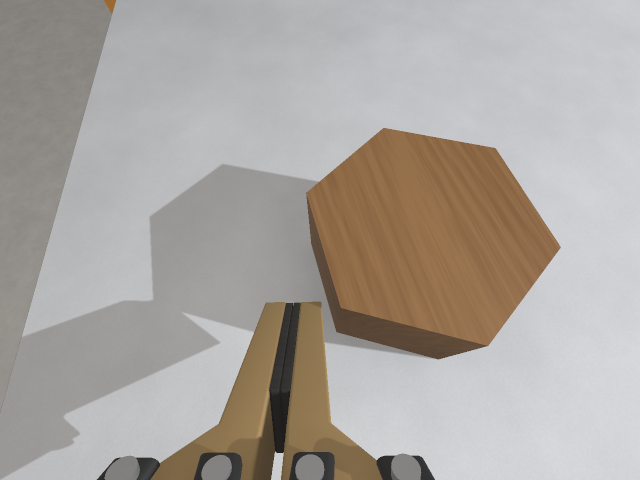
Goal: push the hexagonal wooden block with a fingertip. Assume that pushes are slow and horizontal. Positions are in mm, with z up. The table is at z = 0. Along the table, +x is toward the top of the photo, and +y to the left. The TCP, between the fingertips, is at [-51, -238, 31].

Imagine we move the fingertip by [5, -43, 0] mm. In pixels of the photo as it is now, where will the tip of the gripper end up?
[423, 313]

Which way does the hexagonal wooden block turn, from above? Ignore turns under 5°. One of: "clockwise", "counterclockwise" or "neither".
counterclockwise

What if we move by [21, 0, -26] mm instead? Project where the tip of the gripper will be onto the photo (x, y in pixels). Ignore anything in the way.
[301, 289]

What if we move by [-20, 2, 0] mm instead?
[286, 394]

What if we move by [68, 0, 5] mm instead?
[299, 156]

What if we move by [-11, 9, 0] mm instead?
[263, 362]

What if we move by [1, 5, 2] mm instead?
[280, 322]

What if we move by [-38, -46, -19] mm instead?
[434, 455]

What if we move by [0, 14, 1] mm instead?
[253, 327]
